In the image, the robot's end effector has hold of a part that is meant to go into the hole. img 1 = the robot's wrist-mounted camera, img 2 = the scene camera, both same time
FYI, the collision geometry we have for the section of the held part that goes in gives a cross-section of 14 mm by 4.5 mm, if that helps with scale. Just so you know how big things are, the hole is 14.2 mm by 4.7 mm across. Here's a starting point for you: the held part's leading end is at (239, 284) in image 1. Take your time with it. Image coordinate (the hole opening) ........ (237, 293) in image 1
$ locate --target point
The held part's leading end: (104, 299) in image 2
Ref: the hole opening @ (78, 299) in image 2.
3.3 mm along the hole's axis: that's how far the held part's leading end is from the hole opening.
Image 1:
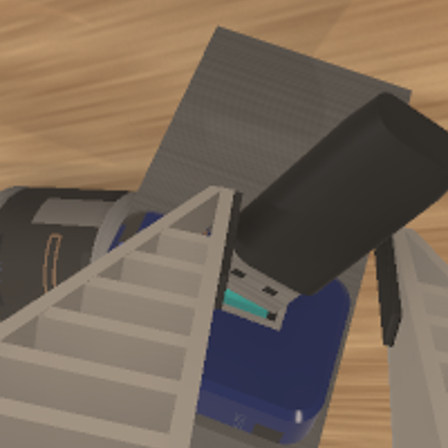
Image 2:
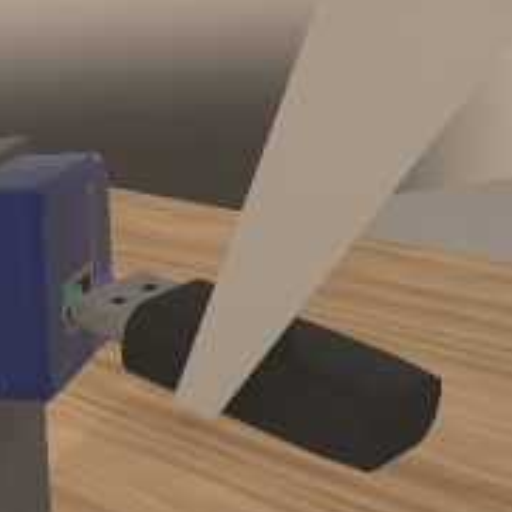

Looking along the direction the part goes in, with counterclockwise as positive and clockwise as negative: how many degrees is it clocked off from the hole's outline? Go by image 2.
9°

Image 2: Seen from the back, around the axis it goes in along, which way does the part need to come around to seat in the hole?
Clockwise
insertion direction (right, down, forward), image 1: [-0.13, 0.65, 0.74]
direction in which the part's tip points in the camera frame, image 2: [-0.71, -0.37, 0.60]
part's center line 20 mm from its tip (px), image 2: (237, 355)
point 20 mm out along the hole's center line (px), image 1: (254, 230)

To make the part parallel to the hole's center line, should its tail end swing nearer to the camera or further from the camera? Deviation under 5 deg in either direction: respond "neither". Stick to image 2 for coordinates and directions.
further

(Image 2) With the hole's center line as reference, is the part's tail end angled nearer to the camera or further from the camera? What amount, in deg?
23 deg nearer
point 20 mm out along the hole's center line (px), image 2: (240, 297)
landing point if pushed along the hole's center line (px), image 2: (78, 299)
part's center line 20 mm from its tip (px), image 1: (319, 218)
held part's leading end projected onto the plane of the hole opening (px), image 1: (236, 293)

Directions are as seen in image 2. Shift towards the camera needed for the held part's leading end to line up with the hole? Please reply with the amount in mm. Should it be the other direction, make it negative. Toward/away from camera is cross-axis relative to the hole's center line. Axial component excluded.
0.1
